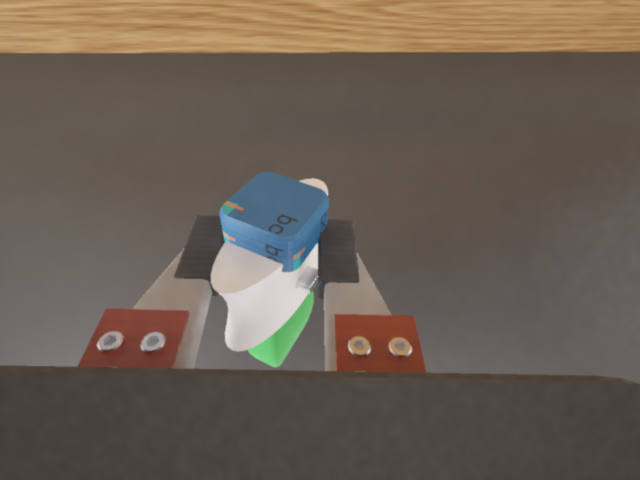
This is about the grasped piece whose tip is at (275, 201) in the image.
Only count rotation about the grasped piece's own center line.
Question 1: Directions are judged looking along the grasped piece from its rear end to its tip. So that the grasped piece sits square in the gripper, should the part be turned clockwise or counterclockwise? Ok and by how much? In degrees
27 degrees clockwise
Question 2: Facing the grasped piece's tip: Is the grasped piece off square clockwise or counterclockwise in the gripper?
clockwise
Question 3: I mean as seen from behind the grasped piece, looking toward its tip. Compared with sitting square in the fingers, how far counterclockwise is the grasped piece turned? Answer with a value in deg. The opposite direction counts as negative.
27
